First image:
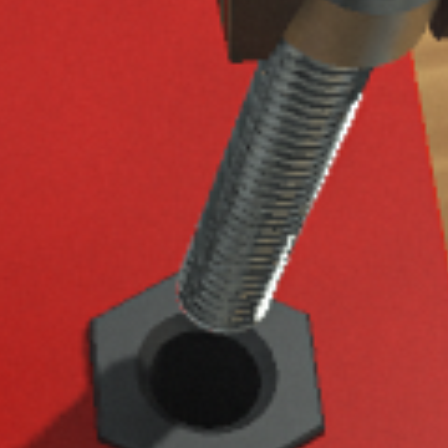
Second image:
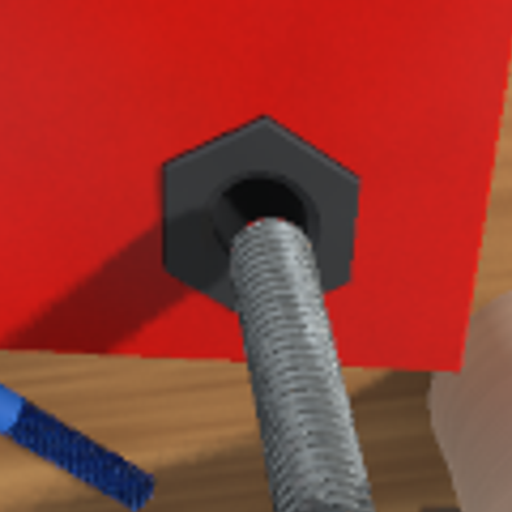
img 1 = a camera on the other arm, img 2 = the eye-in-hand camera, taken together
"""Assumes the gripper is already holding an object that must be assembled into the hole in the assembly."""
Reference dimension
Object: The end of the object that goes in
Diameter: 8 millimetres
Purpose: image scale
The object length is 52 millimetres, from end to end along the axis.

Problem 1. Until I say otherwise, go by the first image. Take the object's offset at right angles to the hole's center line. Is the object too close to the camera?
No.
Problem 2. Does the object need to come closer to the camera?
Yes.
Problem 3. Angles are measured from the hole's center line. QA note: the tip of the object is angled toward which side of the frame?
Left
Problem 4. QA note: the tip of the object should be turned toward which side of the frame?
Right
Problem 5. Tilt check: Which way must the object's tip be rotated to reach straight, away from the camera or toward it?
The tip must be rotated 2° toward the camera.
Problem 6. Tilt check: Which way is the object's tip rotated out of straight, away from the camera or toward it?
The tip is rotated 2° away from the camera.
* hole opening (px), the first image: [206, 371]
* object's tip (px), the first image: [221, 294]
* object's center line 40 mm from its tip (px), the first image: [330, 27]
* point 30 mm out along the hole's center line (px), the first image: [250, 172]
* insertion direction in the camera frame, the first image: [-0.09, 0.62, 0.78]
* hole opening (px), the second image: [260, 228]
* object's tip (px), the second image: [269, 254]
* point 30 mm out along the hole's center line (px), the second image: [275, 397]
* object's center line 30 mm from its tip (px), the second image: [312, 456]
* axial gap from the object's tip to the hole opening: 9.0 mm
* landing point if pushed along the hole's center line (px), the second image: [265, 209]
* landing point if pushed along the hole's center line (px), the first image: [208, 349]
